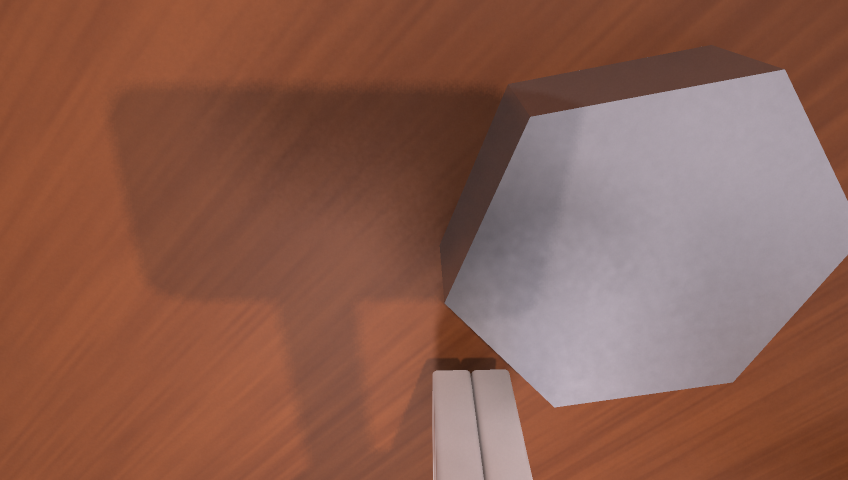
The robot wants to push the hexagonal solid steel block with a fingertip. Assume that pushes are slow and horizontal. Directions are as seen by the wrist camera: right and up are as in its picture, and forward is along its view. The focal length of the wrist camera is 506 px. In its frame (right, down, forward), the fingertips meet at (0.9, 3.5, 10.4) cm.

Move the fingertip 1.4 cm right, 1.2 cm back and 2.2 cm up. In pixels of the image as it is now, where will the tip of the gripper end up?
(554, 310)

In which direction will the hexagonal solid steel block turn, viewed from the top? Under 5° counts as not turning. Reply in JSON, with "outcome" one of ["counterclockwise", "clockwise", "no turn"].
{"outcome": "no turn"}

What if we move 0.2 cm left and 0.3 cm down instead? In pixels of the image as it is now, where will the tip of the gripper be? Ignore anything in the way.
(457, 424)

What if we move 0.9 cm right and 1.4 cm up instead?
(513, 340)
